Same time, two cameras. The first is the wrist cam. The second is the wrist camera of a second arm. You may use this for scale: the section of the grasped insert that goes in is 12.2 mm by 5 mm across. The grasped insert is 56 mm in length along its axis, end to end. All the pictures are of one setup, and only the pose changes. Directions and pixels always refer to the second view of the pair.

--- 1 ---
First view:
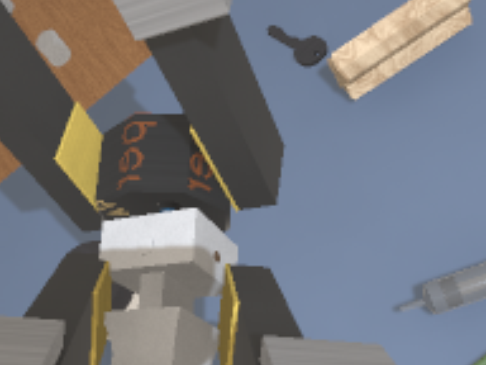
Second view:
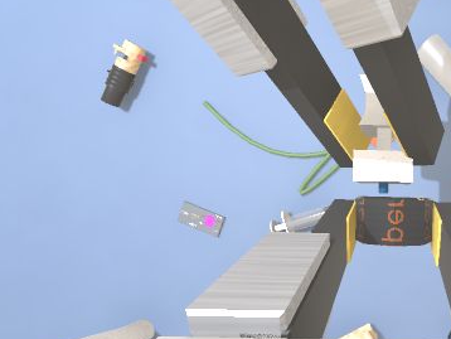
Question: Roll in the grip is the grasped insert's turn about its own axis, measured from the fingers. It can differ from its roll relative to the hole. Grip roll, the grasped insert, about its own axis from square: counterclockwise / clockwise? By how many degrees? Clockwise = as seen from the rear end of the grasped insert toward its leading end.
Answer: 29° counterclockwise

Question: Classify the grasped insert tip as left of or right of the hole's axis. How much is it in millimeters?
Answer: 0.2 mm left

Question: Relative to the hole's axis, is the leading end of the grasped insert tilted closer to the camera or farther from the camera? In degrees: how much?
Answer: 0°

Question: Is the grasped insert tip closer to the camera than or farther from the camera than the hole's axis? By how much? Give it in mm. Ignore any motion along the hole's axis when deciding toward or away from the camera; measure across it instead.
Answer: 0.5 mm closer
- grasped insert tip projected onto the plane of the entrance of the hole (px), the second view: x=383, y=196

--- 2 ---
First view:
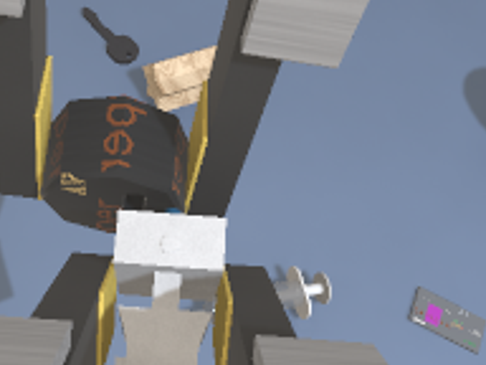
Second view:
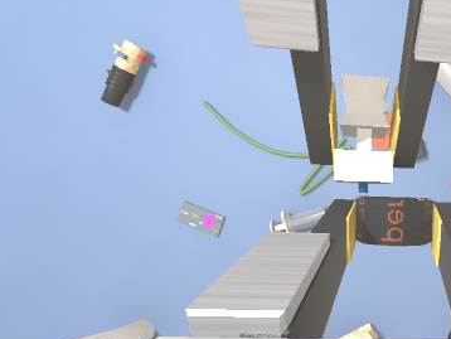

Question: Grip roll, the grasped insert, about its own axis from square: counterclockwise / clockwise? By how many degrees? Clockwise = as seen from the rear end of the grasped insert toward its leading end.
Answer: 0°

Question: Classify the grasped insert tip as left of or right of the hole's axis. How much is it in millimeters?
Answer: 11.2 mm left

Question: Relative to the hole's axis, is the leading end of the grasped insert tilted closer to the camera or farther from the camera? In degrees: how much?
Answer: 0°

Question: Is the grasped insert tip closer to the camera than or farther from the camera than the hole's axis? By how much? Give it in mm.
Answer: 1.9 mm farther
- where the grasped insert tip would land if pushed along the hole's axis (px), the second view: x=362, y=196
